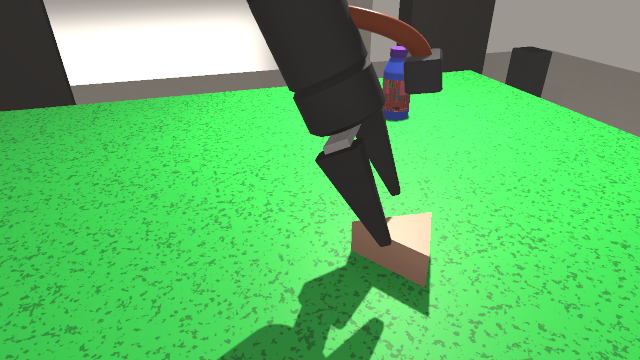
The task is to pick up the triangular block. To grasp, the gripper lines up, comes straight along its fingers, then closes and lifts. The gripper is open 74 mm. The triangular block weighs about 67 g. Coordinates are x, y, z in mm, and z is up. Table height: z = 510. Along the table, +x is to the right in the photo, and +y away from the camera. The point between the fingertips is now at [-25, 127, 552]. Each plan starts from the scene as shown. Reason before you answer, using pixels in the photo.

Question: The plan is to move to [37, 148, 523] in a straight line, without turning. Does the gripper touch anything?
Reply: Path of the gripper's tip: [391, 216] to [450, 228]
Height above the table: 42 mm to 13 mm
After 21 mm, a finger hits the triangular block at [405, 245].
Answer: Yes.

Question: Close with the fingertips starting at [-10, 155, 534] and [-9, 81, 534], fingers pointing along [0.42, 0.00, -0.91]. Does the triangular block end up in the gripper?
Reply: Open fingertips: [401, 214] and [418, 266]
Their height above the table: 24 mm
Way in: clear.
The fingers overlap it by 12 mm from their tips.
Width at the pads: 52 mm
Once gripped, the pads press on it about 25° from head-on.
Weight: about 67 g
Center of mass: [401, 243]
The pads can hold that.
Answer: Yes

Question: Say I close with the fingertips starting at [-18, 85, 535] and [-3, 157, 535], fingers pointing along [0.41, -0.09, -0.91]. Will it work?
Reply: Open fingertips: [407, 263] and [408, 213]
Their height above the table: 25 mm
Way in: clear.
The fingers overlap it by 11 mm from their tips.
Width at the pads: 50 mm
Once gripped, the pads press on it about 25° from head-on.
Weight: about 67 g
Center of mass: [401, 243]
The pads can hold that.
Answer: Yes

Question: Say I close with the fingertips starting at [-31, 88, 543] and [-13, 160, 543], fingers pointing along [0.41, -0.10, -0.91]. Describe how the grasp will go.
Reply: Open fingertips: [391, 253] and [397, 204]
Their height above the table: 33 mm
Way in: clear.
The fingers overlap it by 2 mm from their tips.
They meet a corner or a slope.
That's too steep for friction to hold.
Answer: It slips out of the fingers as they lift.

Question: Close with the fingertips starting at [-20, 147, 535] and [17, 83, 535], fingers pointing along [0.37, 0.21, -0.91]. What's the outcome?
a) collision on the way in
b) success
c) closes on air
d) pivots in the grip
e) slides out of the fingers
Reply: Open fingertips: [392, 218] and [451, 264]
Their height above the table: 25 mm
Way in: clear.
The fingers overlap it by 10 mm from their tips.
They meet a corner or a slope.
That's too steep for friction to hold.
Answer: e
